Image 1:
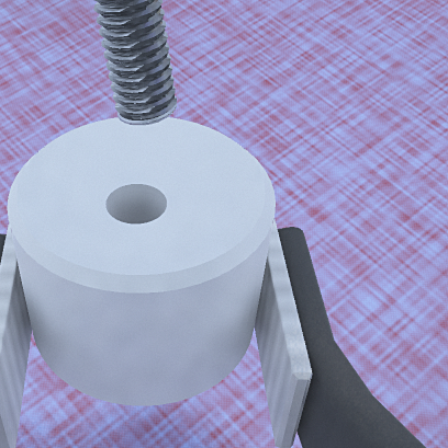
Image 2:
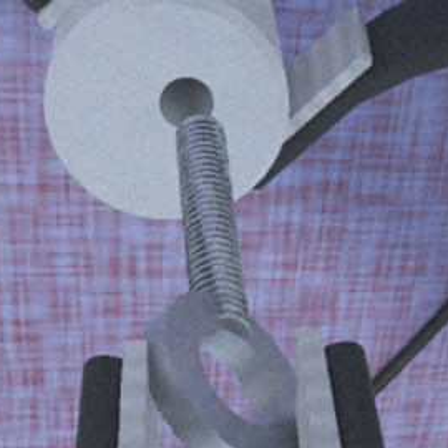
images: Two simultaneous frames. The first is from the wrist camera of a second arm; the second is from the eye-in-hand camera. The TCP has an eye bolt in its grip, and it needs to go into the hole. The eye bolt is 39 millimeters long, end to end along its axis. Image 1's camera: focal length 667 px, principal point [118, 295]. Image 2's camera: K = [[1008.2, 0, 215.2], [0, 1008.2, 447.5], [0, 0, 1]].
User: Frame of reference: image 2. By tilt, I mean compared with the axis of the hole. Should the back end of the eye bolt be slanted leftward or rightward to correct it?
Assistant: It should be slanted leftward.
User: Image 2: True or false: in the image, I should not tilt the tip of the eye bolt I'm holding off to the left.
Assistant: True
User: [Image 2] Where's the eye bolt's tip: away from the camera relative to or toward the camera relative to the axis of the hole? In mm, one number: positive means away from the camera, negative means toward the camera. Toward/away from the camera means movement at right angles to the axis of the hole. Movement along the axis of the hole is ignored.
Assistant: -2.8
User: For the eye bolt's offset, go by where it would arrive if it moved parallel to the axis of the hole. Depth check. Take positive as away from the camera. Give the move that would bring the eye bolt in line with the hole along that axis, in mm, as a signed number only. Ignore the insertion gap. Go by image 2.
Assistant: +2.8
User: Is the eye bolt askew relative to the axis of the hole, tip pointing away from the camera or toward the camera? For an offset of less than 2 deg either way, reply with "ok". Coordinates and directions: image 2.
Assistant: toward
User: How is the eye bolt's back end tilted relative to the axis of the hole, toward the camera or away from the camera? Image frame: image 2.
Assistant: away
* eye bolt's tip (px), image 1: [147, 110]
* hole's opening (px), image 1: [136, 203]
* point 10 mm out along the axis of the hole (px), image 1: [134, 113]
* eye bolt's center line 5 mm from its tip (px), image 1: [136, 50]
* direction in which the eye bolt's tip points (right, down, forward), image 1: [0.19, 0.72, 0.67]
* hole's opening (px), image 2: [186, 103]
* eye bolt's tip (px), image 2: [200, 134]
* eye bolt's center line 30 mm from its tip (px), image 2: [226, 374]
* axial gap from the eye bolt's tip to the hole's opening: 12.1 mm
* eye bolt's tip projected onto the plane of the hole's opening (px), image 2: [197, 78]
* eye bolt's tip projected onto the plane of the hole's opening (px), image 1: [147, 223]
